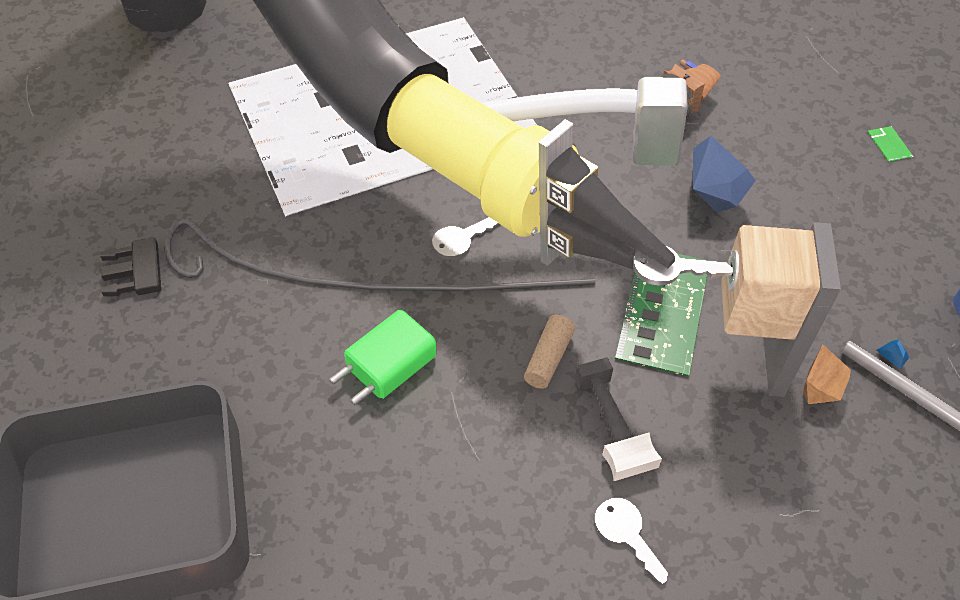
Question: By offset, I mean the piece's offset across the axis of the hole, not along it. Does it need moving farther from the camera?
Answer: Yes.
